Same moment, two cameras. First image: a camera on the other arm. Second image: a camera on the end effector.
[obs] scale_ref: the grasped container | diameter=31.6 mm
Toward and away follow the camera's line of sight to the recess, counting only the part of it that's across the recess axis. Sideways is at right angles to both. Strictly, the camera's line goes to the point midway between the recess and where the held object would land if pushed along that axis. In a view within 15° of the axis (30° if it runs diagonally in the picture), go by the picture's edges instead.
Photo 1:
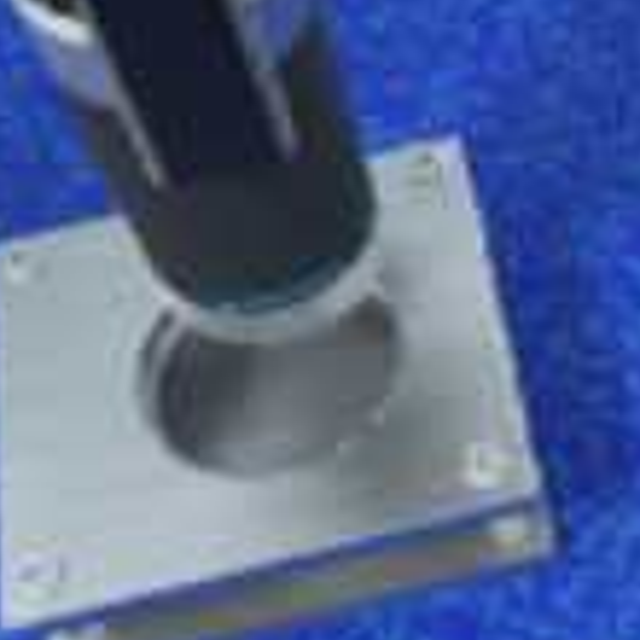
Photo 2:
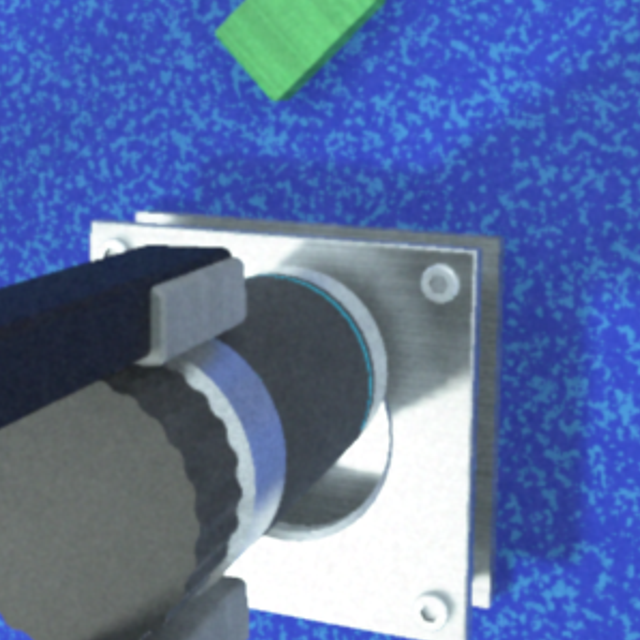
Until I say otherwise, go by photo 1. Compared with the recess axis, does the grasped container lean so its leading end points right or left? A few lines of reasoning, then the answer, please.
Leading end at x=276, y=257
10 mm back along its center line: x=259, y=214
If it were straight, that would be at x=256, y=214
The difference has a component of 2.8 px right
At about 7.55 px/mm, that's 2.8 / 7.55 = 0.4 mm
Its back end leans asin(0.4 / 10) = 2° that way, so its leading end points left
Final answer: left

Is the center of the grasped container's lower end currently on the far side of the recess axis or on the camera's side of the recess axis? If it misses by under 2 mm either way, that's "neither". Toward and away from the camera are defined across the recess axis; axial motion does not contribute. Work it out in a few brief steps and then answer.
Photo 1: leading end at x=276, y=257, recess at x=271, y=358
Photo 2: leading end at x=296, y=361, recess at x=285, y=428
Let g be the gap along the axis, d the offset away from photo 1's camera, and s the offset to the right in photo 1
s ≈ 6.8 mm
In photo 1 it looks 12.4 mm out along the axis: 0.6 g + 0.8 d - 0.02 s = 12.4
In photo 2 it looks -7.3 mm out along the axis: 0.44 g - 0.35 d - 0.82 s = -7.3
Solving: g = 5.4 mm, d = 11.7 mm
Final answer: far side

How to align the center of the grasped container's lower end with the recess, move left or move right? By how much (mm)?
left, 6.8 mm
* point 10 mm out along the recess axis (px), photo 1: x=250, y=319
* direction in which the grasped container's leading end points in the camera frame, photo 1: [0.01, 0.54, 0.84]
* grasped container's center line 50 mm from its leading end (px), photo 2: x=166, y=449
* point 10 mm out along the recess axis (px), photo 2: x=262, y=444
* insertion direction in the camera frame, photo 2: [0.35, 0.01, 0.94]
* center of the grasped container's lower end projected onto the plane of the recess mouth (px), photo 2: x=308, y=354
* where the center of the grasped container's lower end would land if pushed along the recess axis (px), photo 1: x=287, y=280
